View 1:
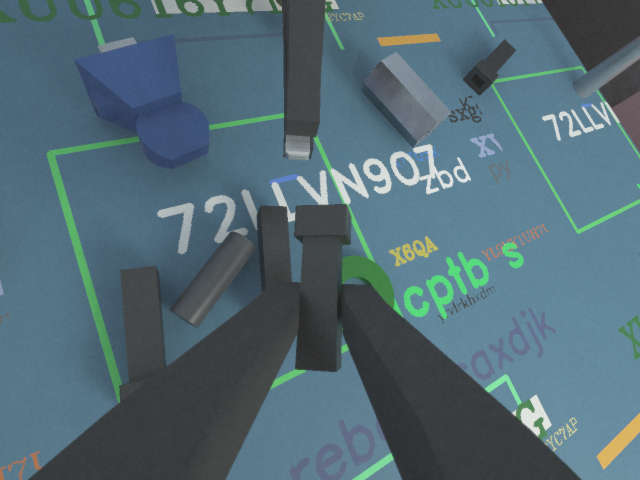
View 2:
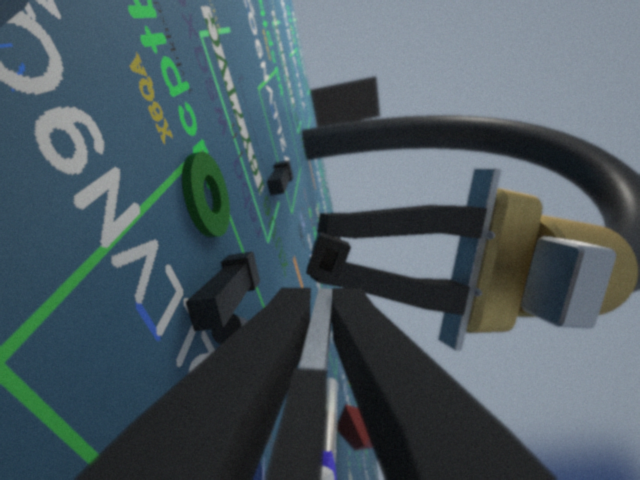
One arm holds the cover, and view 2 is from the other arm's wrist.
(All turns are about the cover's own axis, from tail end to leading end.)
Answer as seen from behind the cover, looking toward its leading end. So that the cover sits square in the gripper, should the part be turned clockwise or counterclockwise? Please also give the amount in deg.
clockwise, 11°
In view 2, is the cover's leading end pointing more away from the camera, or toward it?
toward
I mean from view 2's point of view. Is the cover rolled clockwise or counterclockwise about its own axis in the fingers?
clockwise
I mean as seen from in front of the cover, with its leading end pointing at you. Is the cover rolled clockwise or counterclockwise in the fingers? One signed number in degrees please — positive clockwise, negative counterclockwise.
+11
